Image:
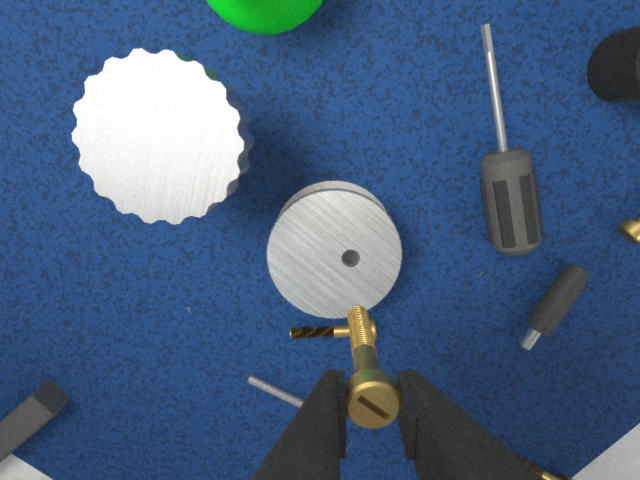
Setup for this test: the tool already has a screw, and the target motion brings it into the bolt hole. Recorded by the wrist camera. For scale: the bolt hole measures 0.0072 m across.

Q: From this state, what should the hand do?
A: Tilt the screw's tail end 3° to the near side, pivoting on its tip. Then slide it straight in.
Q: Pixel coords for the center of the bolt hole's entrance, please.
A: [350, 258]
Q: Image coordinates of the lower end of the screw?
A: [357, 314]
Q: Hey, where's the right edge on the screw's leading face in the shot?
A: [367, 313]
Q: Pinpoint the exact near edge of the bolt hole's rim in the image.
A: [349, 249]
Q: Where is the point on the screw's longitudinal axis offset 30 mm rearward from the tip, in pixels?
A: [368, 379]
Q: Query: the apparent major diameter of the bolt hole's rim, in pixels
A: 18 px
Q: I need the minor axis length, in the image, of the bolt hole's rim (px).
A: 17 px
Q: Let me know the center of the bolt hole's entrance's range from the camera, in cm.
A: 17.6 cm
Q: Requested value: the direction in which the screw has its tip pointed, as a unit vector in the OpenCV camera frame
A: [0.00, -0.32, 0.95]
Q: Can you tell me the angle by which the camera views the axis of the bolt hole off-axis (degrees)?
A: 18°
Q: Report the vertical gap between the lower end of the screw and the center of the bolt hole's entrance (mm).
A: 50.7 mm
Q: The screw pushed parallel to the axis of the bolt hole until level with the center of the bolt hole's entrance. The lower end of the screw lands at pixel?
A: [349, 258]
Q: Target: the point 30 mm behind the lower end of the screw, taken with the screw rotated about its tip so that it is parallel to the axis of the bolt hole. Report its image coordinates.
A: [366, 373]
